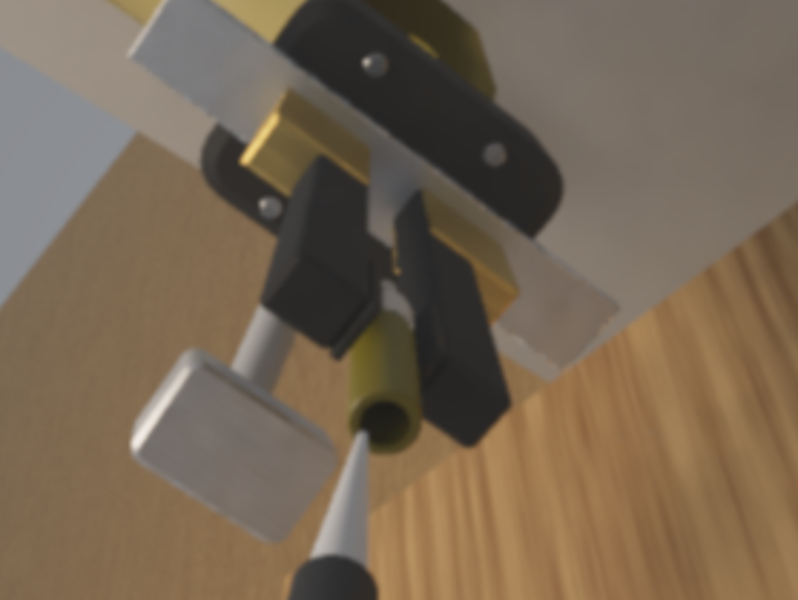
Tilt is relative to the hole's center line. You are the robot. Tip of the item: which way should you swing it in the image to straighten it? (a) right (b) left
b
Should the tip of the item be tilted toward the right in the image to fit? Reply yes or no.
no
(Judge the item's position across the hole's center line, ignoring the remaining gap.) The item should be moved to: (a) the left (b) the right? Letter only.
b
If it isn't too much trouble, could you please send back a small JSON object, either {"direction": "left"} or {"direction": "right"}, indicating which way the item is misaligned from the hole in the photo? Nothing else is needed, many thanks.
{"direction": "left"}
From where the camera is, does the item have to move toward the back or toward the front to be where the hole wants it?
back
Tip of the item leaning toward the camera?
Yes
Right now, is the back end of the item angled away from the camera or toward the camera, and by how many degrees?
Away from the camera, 2 degrees
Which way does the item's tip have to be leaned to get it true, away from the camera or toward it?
Away
